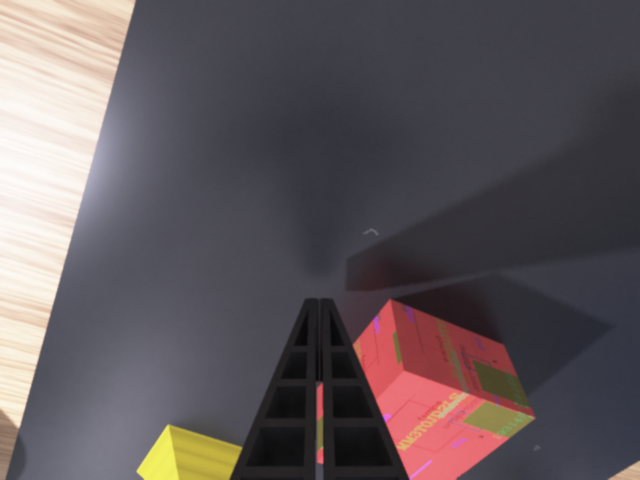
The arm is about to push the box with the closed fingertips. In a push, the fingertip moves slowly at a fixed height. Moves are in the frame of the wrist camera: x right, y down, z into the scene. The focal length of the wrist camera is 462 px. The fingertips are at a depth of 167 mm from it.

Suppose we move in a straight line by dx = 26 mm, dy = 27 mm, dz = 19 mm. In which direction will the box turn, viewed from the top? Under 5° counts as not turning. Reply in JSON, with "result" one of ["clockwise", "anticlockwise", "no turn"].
{"result": "no turn"}

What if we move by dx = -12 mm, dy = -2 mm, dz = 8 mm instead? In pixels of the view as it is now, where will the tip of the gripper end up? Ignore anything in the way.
[286, 306]
